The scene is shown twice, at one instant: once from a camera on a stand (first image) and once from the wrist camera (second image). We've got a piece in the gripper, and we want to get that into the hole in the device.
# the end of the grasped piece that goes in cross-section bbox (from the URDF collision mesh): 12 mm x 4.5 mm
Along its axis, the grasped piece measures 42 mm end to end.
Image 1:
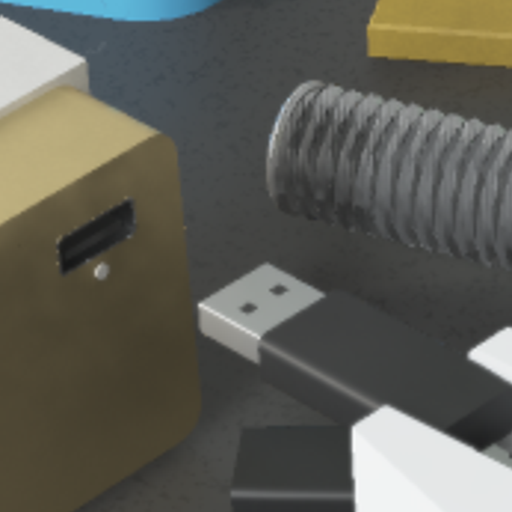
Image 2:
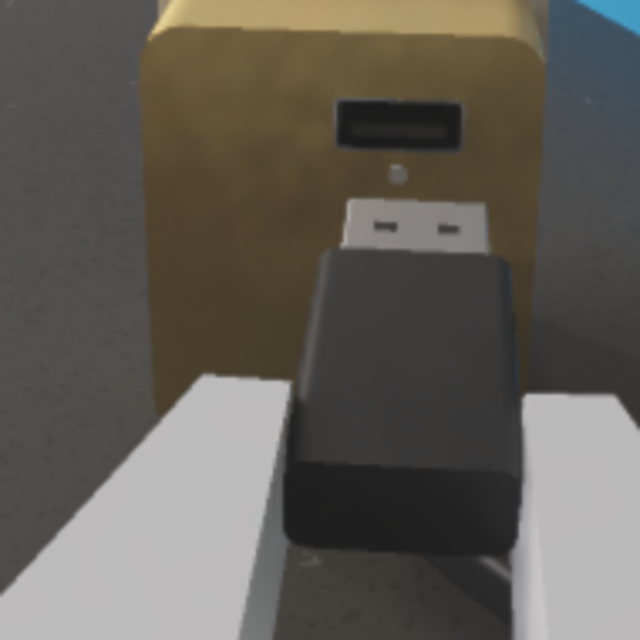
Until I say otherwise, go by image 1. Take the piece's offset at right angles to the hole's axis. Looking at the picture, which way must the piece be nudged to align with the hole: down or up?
Down
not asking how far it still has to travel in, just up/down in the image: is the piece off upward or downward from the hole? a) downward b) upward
b
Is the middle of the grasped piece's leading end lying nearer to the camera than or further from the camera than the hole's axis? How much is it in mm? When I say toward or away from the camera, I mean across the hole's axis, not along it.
1.7 mm further
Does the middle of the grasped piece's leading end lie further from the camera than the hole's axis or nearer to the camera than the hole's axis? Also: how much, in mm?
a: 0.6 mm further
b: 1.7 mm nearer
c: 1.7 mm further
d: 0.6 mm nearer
c
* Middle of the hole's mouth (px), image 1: [96, 236]
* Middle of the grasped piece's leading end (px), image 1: [233, 296]
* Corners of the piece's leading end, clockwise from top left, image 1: [197, 302], [266, 261], [268, 290], [199, 332]
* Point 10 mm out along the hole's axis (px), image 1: [149, 265]
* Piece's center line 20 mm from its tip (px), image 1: [345, 358]
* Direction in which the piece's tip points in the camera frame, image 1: [-0.72, -0.36, 0.60]
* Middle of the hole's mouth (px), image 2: [399, 125]
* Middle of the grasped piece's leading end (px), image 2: [417, 223]
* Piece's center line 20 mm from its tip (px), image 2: [411, 335]
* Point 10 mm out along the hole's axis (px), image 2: [395, 163]
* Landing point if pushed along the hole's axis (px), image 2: [422, 127]
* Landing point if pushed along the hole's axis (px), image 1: [110, 229]
